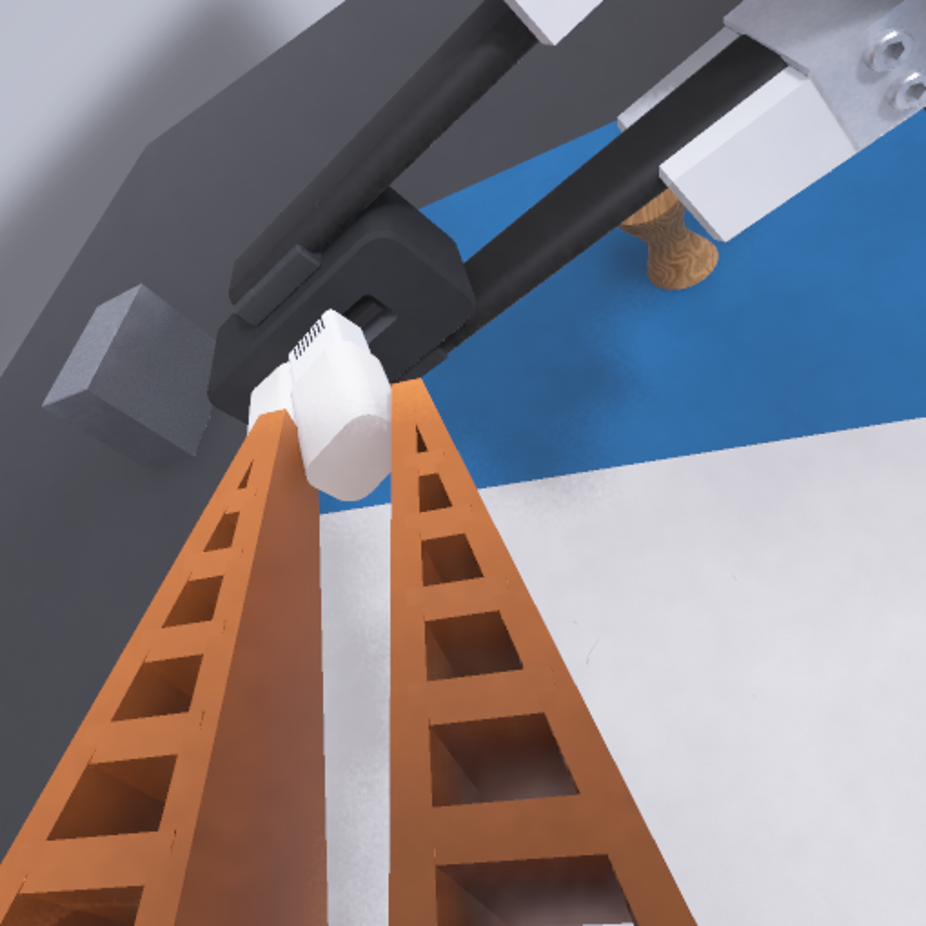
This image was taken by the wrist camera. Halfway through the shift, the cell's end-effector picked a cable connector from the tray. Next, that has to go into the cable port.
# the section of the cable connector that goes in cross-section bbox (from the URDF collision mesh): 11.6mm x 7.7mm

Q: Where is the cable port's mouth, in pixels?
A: [360, 324]
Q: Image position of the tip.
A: [325, 343]
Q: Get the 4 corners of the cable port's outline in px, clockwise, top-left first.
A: [321, 333], [367, 292], [400, 316], [354, 355]
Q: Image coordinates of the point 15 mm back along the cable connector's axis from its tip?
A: [340, 395]
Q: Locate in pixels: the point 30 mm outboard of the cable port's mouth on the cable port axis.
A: [374, 456]
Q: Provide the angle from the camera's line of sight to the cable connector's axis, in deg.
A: 32
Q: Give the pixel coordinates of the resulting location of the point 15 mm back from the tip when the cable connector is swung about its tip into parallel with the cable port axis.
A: [327, 407]
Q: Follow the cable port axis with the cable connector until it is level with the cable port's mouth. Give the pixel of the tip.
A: [324, 320]
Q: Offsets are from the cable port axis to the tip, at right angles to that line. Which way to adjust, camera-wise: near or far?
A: Far.
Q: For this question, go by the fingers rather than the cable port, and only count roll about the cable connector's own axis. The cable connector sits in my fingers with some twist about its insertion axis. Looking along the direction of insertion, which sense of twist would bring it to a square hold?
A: Clockwise
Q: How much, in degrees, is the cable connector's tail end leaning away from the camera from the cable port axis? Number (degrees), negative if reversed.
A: -8
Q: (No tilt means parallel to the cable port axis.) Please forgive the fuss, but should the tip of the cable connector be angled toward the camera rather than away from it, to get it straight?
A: Yes
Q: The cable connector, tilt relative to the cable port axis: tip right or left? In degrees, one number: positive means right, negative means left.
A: -8
